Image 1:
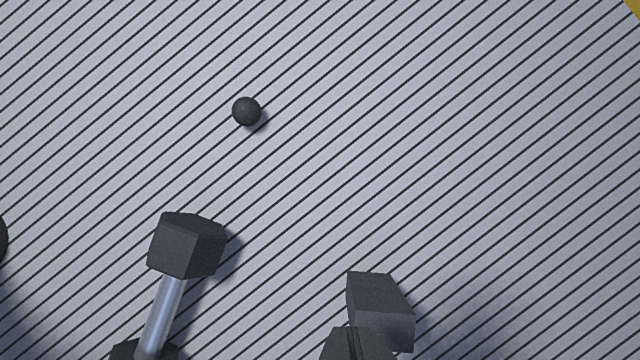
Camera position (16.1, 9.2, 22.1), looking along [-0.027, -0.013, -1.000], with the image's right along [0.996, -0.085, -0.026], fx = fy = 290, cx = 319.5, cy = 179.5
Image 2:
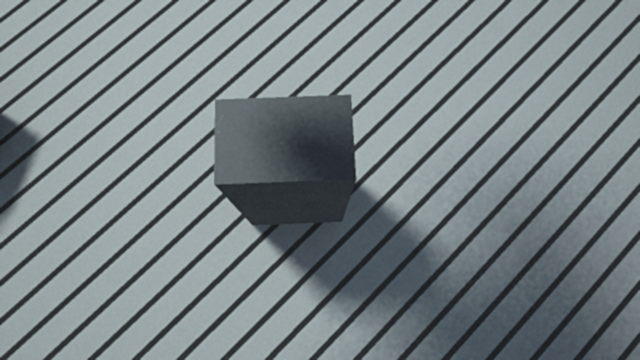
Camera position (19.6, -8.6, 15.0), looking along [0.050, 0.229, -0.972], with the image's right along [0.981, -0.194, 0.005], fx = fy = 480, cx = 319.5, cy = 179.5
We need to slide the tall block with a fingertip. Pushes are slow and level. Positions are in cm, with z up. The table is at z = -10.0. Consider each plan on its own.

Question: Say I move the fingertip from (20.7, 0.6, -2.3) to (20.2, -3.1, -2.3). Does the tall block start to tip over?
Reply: Yes.

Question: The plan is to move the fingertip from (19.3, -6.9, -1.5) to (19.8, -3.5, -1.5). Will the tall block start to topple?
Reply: Yes
